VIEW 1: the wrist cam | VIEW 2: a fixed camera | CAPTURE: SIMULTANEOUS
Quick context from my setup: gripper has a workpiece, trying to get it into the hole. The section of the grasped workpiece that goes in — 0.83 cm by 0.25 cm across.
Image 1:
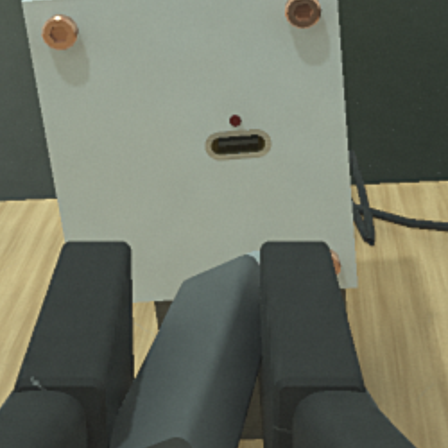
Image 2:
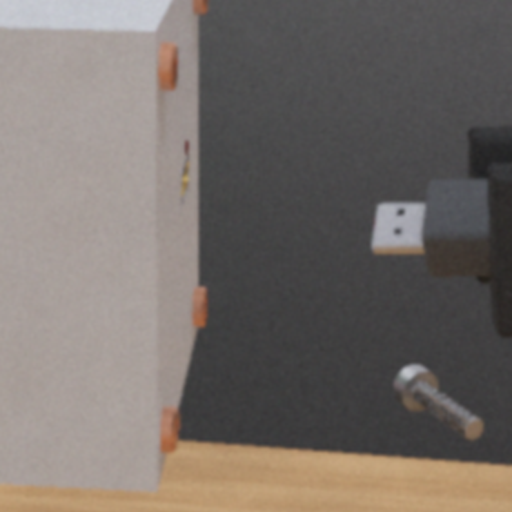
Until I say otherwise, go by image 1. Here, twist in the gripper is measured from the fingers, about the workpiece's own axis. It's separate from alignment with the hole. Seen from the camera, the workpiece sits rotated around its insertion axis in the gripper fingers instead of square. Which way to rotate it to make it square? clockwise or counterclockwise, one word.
clockwise
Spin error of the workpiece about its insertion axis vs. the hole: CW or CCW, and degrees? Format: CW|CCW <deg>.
CCW 24
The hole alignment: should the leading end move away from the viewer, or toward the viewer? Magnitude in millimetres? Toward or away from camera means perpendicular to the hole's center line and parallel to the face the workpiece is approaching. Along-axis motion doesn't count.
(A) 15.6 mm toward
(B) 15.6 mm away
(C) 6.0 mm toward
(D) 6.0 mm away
C
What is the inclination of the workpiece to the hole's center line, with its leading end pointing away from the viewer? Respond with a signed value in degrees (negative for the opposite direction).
5
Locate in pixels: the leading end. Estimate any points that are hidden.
(239, 265)
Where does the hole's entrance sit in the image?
(238, 144)
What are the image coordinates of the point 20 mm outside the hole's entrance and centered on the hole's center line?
(235, 207)
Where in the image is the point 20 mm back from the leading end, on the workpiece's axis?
(207, 348)
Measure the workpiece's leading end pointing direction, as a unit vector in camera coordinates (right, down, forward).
[0.21, -0.19, 0.96]
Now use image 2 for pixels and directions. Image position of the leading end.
(375, 228)
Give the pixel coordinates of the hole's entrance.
(185, 179)
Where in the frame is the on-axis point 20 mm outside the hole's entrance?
(336, 184)
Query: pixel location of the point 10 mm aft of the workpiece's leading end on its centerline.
(451, 227)
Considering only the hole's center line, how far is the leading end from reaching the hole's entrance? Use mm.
25.3 mm
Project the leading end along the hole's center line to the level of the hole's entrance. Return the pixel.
(185, 222)
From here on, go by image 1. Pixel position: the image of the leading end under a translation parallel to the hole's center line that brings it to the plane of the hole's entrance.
(241, 177)
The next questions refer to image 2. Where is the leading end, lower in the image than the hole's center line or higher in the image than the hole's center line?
Lower
